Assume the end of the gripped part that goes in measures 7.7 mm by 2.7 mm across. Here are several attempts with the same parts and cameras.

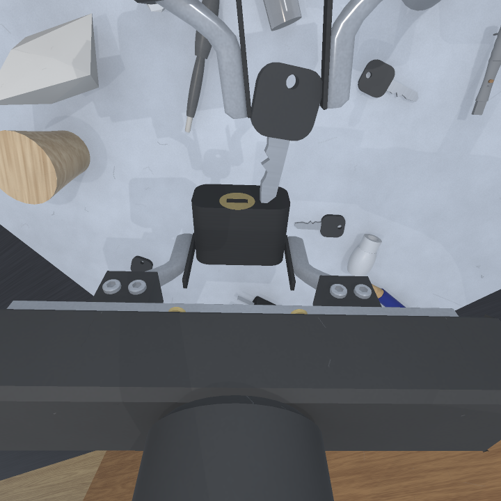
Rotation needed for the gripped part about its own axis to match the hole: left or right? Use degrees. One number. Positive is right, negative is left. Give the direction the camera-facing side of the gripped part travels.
-8
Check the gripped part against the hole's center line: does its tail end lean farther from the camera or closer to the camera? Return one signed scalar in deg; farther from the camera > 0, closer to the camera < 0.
5
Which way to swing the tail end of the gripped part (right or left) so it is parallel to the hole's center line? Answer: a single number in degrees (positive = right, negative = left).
-8
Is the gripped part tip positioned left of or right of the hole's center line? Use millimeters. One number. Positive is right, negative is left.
10
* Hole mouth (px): (237, 200)
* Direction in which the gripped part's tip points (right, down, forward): [-0.19, 0.83, 0.53]

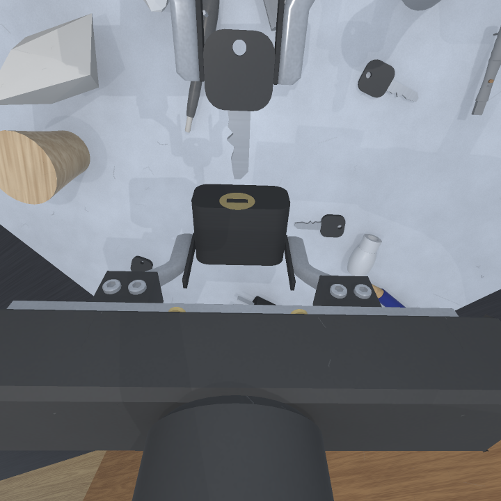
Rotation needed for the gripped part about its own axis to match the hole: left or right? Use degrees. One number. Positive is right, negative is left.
0
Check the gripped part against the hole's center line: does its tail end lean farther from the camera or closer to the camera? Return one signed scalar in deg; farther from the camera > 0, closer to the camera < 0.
0
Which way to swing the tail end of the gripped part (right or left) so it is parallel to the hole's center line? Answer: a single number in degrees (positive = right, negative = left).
0
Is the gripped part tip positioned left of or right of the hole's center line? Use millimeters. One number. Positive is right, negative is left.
0
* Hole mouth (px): (237, 200)
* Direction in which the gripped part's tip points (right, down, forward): [-0.04, 0.80, 0.60]

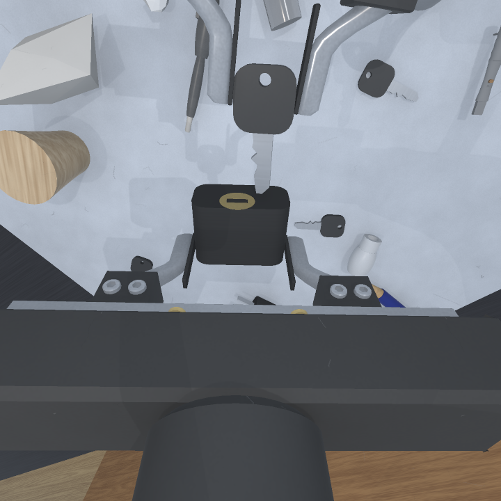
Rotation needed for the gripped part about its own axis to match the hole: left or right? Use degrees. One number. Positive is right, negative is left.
9
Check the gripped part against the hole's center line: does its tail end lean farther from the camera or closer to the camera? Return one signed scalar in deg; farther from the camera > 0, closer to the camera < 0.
1
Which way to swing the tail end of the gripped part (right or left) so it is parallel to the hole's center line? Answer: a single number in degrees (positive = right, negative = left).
1
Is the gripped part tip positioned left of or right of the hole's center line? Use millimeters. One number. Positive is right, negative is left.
9
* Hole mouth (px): (237, 200)
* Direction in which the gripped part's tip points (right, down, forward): [-0.03, 0.80, 0.60]

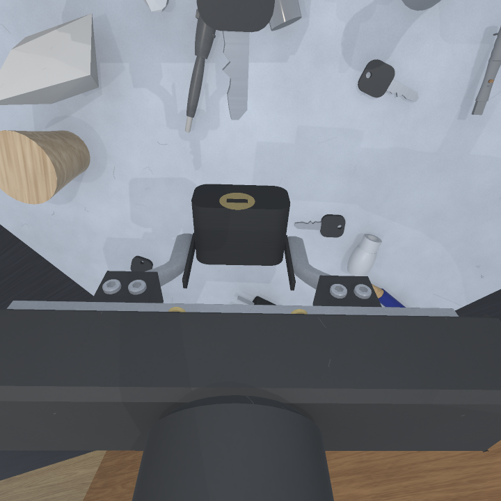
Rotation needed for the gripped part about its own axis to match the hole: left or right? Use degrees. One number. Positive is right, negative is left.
-8
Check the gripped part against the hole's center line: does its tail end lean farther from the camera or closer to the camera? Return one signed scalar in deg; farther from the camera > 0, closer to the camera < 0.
0
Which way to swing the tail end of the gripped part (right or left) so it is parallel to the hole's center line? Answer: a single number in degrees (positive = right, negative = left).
0
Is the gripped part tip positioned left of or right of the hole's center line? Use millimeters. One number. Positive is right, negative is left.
-1
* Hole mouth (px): (237, 200)
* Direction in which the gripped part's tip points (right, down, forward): [-0.04, 0.80, 0.60]

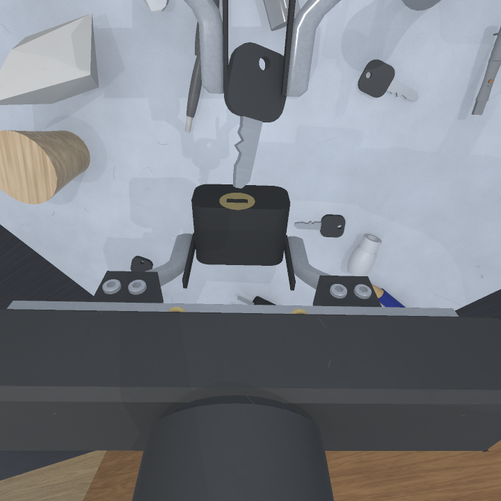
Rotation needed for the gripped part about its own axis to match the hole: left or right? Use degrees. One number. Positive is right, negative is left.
-21
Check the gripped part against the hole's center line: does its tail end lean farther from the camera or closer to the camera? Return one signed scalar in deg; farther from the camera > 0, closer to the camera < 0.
19
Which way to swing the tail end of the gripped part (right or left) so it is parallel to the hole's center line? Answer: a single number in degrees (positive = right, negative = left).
-11
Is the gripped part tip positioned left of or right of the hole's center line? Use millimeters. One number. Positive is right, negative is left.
0
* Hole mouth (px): (237, 200)
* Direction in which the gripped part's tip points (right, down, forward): [-0.21, 0.93, 0.30]

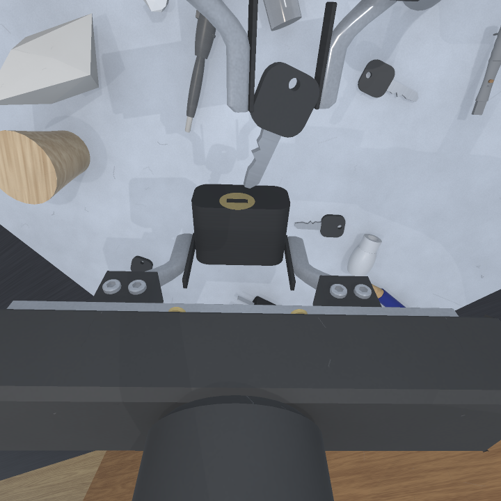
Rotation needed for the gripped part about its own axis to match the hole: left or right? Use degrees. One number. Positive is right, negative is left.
-12
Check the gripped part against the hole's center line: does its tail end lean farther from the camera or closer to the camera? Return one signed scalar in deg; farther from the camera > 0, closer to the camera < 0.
1
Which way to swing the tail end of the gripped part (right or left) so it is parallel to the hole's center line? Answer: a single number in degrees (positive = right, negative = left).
-21
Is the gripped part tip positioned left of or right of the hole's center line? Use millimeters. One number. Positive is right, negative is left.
4
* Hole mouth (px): (237, 200)
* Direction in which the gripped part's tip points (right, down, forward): [-0.39, 0.75, 0.54]

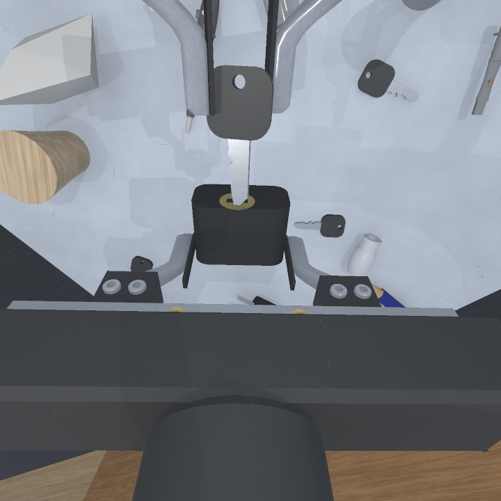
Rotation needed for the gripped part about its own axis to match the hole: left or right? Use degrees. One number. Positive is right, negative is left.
11
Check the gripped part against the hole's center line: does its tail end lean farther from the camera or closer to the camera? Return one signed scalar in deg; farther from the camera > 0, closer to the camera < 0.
6
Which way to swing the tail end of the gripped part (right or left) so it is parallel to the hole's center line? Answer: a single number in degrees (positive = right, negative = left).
0
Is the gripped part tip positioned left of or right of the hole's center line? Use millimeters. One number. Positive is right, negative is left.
0
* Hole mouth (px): (237, 200)
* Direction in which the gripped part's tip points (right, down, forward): [-0.04, 0.85, 0.52]

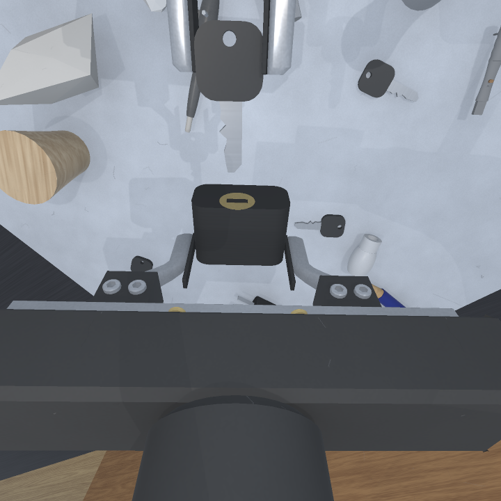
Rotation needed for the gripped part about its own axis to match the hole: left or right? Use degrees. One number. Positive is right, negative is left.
-2
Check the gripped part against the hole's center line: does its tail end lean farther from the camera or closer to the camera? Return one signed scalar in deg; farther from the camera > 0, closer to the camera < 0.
5
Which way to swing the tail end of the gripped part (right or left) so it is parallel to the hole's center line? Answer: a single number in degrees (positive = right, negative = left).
1
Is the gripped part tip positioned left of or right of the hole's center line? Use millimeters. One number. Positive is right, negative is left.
-2
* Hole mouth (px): (237, 200)
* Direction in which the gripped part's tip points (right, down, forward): [-0.02, 0.85, 0.53]
